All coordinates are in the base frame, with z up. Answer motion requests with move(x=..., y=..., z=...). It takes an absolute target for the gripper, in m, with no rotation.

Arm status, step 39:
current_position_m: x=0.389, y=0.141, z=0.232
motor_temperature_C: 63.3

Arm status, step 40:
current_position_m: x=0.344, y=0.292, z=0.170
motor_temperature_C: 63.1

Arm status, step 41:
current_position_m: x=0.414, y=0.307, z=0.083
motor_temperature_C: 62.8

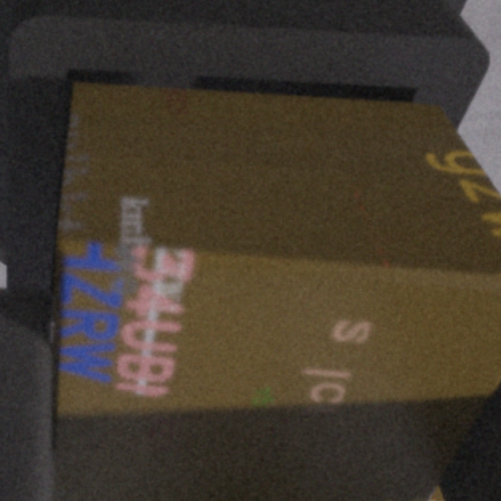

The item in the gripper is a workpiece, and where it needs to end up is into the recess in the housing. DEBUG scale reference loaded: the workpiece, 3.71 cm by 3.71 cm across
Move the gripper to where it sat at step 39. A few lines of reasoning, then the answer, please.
Now at x=0.414, y=0.307, z=0.083
Move by x=-0.025, y=-0.166, z=0.149
x: 0.414 - 0.025 = 0.389
y: 0.307 - 0.166 = 0.141
z: 0.083 + 0.149 = 0.232
Final answer: move(x=0.389, y=0.141, z=0.232)
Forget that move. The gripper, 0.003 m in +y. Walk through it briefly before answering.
Now at x=0.414, y=0.307, z=0.083
Move by x=0.000, y=0.003, z=0.000
x: 0.414 + 0.000 = 0.414
y: 0.307 + 0.003 = 0.310
z: 0.083 + 0.000 = 0.083
Final answer: move(x=0.414, y=0.310, z=0.083)
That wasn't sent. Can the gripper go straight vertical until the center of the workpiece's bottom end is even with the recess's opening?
move(x=0.414, y=0.307, z=0.079)
